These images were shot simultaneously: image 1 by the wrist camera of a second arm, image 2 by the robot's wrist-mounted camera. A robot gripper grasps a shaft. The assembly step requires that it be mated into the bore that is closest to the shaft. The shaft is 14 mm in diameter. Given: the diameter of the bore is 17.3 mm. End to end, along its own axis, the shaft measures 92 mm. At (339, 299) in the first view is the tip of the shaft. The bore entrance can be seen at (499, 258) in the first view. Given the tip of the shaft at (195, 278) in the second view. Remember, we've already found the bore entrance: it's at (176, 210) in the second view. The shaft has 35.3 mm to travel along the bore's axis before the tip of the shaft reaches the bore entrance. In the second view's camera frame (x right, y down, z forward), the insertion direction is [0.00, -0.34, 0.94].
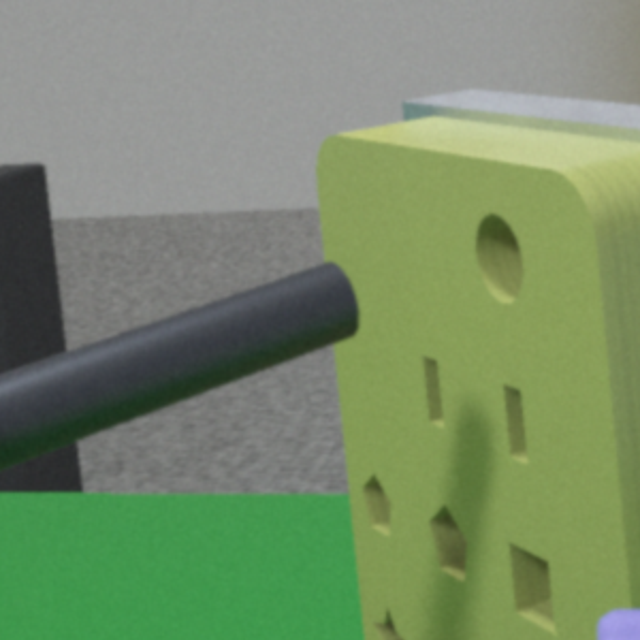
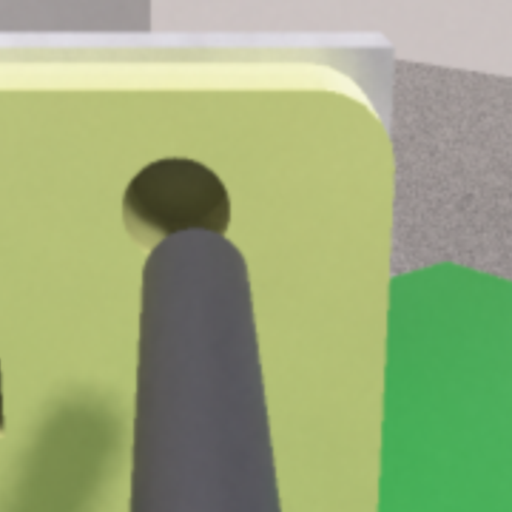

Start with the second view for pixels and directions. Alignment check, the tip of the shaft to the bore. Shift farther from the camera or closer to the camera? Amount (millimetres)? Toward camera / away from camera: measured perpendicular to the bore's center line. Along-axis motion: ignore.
0.7 mm farther
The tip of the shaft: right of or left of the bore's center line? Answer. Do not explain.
Right
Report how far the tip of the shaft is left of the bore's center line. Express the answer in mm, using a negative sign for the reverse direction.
-3.5
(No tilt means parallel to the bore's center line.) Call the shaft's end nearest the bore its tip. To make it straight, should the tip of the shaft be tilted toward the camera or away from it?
The tip should be tilted 5° away from the camera.
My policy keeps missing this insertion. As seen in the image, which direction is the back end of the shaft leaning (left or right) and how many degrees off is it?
Right, 2 degrees
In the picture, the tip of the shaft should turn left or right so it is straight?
right
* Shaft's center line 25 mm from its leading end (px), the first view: (209, 346)
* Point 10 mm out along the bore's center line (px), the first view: (453, 269)
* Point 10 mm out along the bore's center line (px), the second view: (174, 228)
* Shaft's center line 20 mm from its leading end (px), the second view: (198, 348)
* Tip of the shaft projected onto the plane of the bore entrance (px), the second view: (198, 208)
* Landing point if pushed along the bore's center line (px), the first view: (508, 258)
